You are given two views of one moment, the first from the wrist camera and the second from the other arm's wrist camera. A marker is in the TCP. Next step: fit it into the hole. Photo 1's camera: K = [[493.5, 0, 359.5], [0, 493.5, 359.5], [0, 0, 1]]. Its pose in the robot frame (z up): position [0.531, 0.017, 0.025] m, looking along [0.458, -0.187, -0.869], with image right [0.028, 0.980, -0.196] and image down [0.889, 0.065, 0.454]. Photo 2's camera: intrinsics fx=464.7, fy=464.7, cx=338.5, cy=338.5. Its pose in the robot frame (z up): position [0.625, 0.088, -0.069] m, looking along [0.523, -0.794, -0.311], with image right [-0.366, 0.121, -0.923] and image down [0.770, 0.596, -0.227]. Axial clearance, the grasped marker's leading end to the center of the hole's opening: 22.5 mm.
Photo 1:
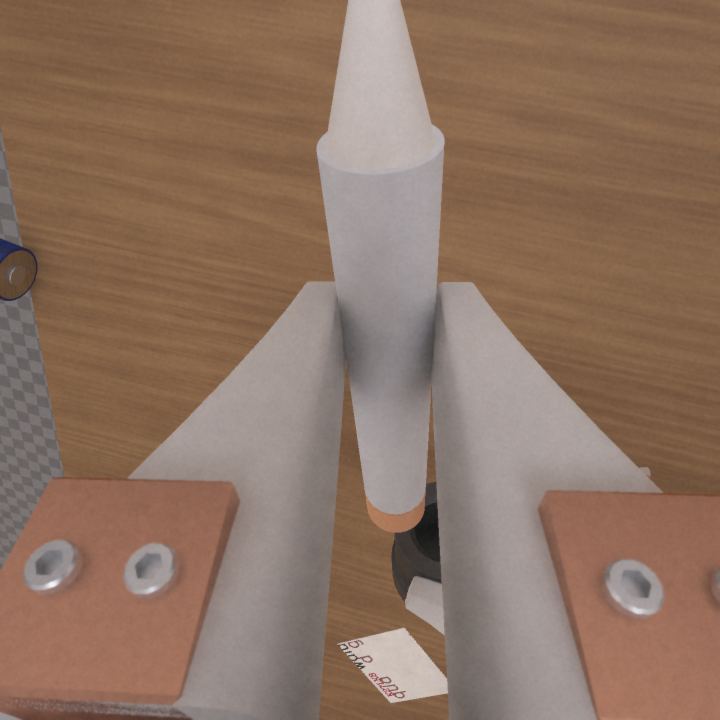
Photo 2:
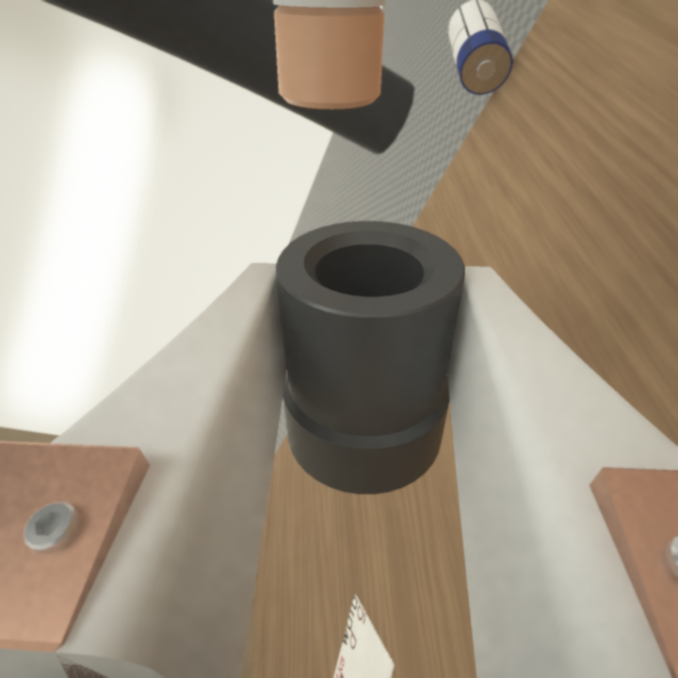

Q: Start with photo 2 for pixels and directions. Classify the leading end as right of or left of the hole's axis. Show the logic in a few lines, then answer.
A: Leading end at (329, 98), hole at (369, 260)
Gap along the axis ≈ 22.5 mm
Pushed straight in, it lands at (332, 224)
Its miss has a component of 37.1 px left
Scale that way ≈ 5.4 px/mm
Offset = 37.1 / 5.4 = 6.9 mm
Answer: left
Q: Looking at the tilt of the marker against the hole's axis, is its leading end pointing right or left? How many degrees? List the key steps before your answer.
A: Leading end at (329, 98)
10 mm back along its center line: (329, 26)
If it were straight, that would be at (328, 27)
The difference has a component of 1.5 px right
At about 6.51 px/mm, that's 1.5 / 6.51 = 0.2 mm
Its tail end leans asin(0.2 / 10) = 1° that way, so its leading end points left
Answer: left, 1 degree
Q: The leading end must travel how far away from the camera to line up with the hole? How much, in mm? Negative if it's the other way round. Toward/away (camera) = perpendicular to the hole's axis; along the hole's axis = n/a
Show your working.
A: Photo 2: leading end at (329, 98), hole at (369, 260)
Photo 1: leading end at (395, 506), hole at (444, 527)
Let g be the gap along the axis, d the offset away from photo 2's camera, and s the offset to the right in photo 2
s ≈ -6.9 mm
In photo 2 it looks 26.4 mm out along the axis: 0.87 g + 0.49 d + 0.02 s = 26.4
In photo 1 it looks -14.5 mm across the axis (right is positive): -1.0 d + 0.05 s = -14.5
Solving: g = 22.5 mm, d = 14.2 mm
Answer: -14.2
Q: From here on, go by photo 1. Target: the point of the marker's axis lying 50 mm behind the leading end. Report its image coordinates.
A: (391, 403)
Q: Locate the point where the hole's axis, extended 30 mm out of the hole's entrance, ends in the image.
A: (450, 485)
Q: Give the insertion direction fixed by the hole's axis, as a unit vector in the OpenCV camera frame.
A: [0.07, 0.64, 0.76]
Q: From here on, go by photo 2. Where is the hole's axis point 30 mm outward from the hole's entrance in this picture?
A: (376, 60)
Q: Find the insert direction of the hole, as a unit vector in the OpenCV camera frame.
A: [0.01, 0.78, 0.63]
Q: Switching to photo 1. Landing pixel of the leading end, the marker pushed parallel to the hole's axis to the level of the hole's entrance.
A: (396, 535)
